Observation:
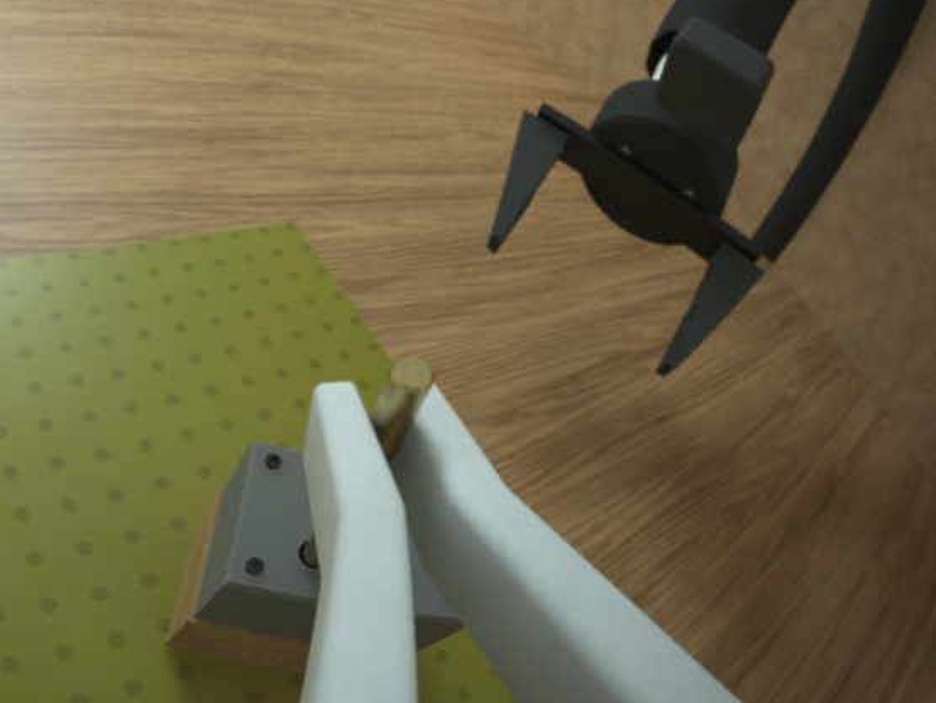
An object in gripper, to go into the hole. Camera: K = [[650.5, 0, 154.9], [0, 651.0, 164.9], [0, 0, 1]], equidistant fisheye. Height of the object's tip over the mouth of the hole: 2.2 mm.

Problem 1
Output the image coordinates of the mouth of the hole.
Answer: [313, 553]
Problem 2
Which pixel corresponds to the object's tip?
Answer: [317, 554]
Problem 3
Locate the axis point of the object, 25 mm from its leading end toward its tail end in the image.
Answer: [344, 508]
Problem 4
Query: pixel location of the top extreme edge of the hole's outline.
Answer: [311, 539]
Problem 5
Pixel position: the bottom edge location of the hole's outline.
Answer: [315, 568]
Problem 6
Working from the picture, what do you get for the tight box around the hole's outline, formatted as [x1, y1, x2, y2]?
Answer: [298, 539, 328, 568]
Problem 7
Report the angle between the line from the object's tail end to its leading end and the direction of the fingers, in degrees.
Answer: 72
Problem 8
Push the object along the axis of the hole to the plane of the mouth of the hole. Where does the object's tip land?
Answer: [313, 557]
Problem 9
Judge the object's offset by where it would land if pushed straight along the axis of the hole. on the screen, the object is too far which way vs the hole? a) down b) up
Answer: a
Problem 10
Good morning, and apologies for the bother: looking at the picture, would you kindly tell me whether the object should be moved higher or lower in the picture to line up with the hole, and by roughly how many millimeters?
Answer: Higher, by 1 mm
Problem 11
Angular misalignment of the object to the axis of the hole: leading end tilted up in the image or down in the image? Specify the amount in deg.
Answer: 1 deg down
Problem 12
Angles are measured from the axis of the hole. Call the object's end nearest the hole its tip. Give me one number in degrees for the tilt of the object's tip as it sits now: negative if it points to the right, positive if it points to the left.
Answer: -9°
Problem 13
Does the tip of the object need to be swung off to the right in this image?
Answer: No.
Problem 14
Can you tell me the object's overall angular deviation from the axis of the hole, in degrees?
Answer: 9
